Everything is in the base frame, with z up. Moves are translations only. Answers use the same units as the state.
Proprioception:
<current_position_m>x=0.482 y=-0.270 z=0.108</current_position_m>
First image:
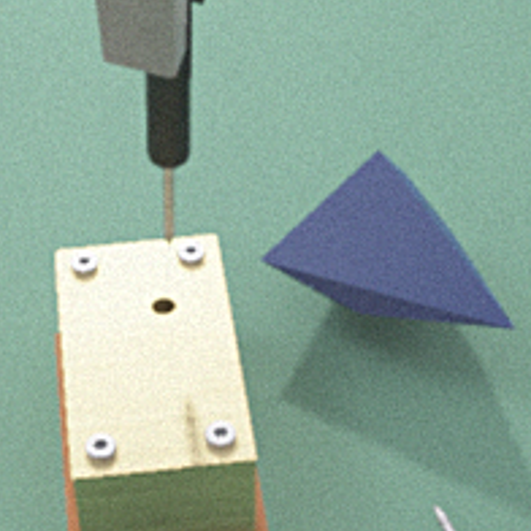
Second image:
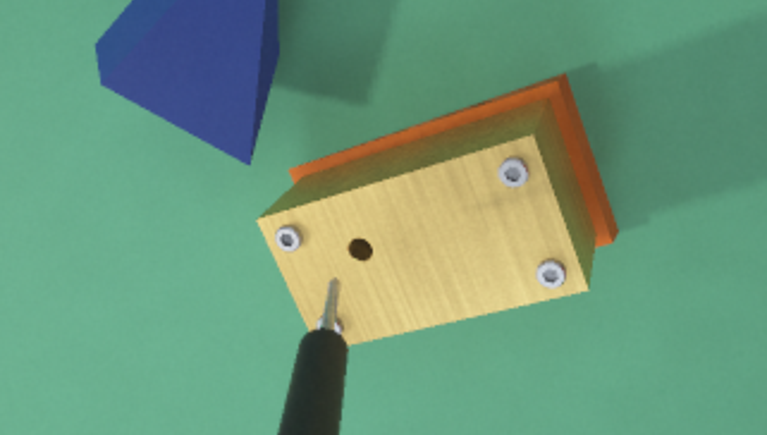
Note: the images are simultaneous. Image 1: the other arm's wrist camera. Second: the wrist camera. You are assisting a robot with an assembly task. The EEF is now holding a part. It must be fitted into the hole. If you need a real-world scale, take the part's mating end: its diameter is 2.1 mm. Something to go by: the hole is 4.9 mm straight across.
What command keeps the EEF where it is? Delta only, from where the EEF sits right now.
x=0.000 y=0.000 z=0.000
